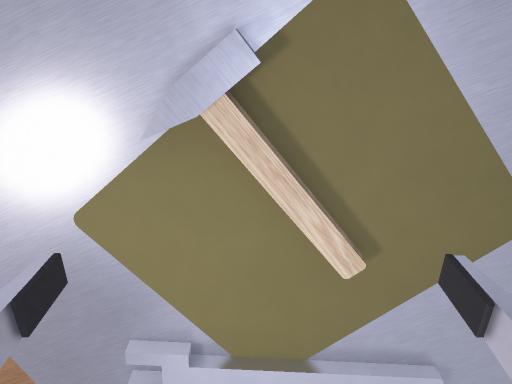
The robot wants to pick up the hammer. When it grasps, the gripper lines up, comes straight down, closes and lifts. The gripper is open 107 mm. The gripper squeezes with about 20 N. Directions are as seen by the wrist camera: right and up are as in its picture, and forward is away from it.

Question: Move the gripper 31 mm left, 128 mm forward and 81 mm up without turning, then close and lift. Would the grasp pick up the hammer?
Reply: Yes

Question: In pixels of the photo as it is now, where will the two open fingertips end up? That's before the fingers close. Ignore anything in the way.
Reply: (119, 97) and (289, 98)

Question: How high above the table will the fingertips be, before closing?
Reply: 16 mm

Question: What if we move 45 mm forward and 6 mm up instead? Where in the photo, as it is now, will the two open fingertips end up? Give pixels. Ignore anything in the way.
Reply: (122, 229) and (385, 230)

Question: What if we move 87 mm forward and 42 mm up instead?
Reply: (151, 152) and (357, 153)

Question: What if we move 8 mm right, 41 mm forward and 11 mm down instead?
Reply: (140, 274) and (409, 275)

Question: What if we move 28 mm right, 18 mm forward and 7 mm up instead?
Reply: (175, 235) and (496, 236)

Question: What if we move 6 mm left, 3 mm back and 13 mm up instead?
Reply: (40, 221) and (425, 222)

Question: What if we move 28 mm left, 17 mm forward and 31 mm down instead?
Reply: (6, 349) and (329, 349)
